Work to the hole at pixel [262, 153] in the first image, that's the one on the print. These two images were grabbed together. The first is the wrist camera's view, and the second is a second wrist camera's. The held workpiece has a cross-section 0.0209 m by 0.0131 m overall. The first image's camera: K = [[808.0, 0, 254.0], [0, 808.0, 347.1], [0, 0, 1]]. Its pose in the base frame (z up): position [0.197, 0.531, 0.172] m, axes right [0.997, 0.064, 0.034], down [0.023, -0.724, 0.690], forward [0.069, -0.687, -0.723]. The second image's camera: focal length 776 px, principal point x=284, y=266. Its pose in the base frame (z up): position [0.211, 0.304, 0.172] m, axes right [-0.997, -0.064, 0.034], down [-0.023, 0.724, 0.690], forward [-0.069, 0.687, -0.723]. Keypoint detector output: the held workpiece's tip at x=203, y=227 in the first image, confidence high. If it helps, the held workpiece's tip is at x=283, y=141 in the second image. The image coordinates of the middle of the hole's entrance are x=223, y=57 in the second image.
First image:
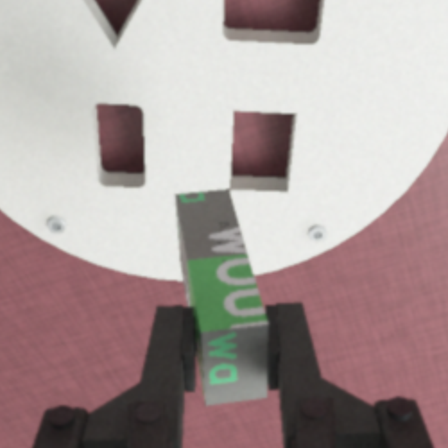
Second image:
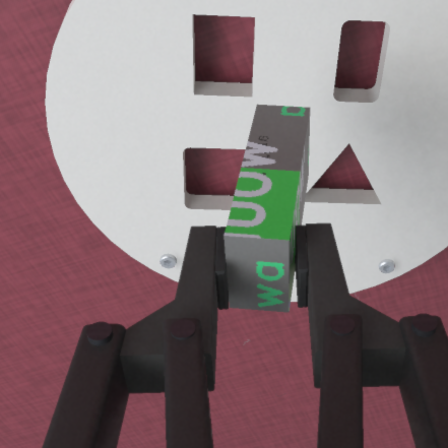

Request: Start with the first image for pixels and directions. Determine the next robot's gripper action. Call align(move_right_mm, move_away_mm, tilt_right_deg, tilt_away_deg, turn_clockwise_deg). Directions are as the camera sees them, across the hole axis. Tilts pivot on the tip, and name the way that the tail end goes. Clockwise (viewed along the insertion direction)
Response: align(15.9, 2.6, -8, 0, 4)
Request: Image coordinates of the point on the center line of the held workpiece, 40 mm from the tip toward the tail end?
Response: x=228, y=337
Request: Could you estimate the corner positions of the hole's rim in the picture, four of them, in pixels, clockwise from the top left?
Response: x=233, y=110, x=297, y=113, x=288, y=192, x=229, y=190
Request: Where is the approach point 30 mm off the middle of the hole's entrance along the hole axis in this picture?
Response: x=266, y=213
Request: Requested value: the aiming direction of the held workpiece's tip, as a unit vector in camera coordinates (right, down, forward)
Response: [-0.18, -0.68, 0.71]
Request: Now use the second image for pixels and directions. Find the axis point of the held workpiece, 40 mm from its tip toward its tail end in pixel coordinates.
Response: x=263, y=247
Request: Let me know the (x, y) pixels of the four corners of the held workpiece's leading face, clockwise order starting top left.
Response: x=256, y=104, x=310, y=107, x=308, y=176, x=258, y=173
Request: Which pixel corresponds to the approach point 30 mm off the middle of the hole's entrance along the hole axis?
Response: x=221, y=114
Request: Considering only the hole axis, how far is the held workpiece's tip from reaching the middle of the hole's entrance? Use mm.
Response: 39.0 mm
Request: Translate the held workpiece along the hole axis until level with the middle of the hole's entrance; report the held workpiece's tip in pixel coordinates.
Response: x=279, y=64
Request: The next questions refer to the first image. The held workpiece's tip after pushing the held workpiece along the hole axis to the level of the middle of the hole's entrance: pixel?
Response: x=205, y=146
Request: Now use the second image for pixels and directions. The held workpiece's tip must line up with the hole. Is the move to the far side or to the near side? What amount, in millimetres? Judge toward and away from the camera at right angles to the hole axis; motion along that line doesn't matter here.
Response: Near side, 2.1 mm
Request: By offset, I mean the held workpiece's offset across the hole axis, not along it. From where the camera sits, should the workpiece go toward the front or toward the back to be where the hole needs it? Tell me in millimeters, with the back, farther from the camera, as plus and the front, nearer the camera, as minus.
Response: -2.1 mm
